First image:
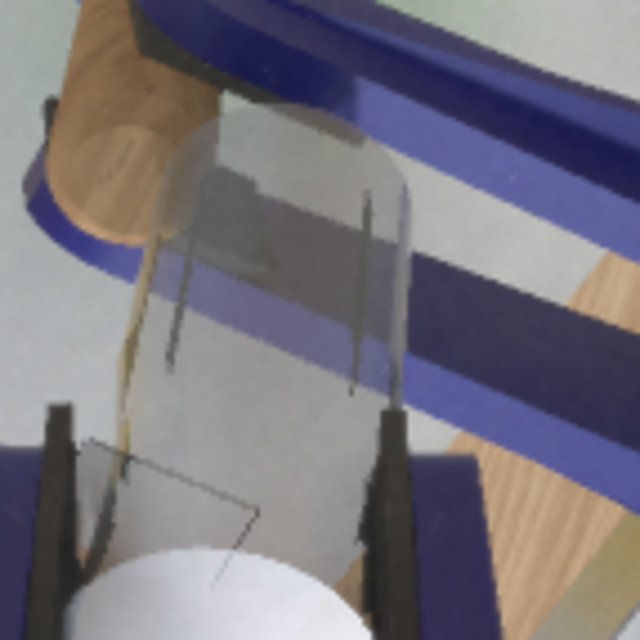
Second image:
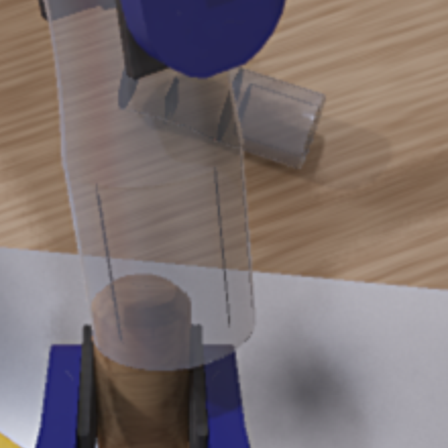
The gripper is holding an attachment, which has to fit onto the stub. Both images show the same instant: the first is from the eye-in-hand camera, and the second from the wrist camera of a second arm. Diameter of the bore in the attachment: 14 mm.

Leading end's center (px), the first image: (284, 214)
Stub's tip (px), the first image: (128, 181)
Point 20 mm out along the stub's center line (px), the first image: (108, 308)
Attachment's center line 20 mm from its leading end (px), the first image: (262, 365)
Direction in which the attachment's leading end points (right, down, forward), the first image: [0.08, -0.62, 0.78]
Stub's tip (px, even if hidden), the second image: (141, 290)
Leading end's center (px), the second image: (174, 327)
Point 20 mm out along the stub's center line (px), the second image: (139, 150)
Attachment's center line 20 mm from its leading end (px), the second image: (155, 178)
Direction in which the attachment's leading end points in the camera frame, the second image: [0.12, 0.84, 0.53]
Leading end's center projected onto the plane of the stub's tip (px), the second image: (174, 335)
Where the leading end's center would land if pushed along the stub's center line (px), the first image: (284, 206)

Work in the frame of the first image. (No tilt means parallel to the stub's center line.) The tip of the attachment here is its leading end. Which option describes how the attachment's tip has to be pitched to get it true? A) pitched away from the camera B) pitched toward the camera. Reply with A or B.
A

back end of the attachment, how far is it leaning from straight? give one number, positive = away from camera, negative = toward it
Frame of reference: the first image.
+6°

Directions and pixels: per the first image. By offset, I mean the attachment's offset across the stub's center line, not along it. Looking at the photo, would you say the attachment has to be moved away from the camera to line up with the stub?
No

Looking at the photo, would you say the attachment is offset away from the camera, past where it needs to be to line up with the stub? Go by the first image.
Yes

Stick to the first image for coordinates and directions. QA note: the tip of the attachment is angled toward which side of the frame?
Right

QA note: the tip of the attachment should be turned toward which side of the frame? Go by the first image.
Left
